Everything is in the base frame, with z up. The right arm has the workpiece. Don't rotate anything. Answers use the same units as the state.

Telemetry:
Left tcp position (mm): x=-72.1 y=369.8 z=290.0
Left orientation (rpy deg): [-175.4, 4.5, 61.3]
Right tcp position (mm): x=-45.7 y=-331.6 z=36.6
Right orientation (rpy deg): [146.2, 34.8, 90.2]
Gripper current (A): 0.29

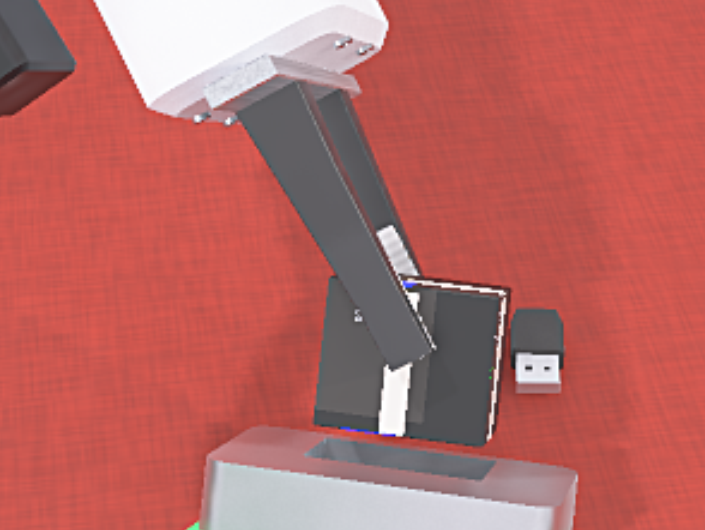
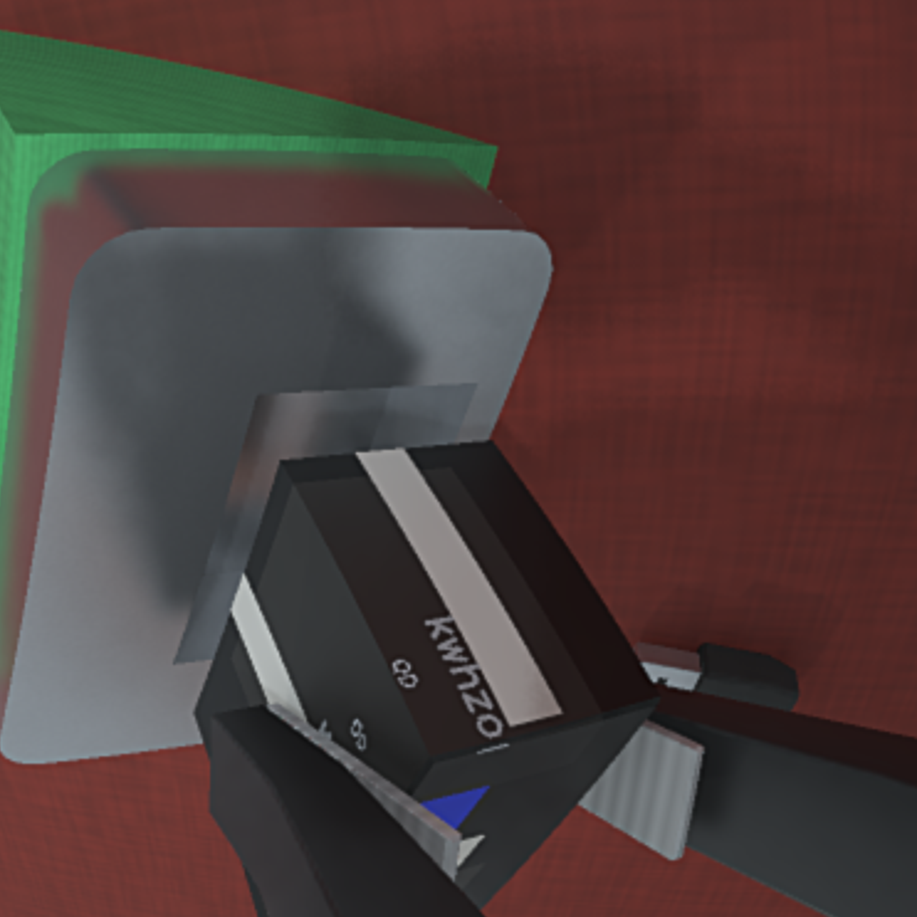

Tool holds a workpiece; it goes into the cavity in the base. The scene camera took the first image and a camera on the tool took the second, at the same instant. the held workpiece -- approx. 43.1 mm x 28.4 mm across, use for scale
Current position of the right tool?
x=-45.7 y=-331.6 z=36.6
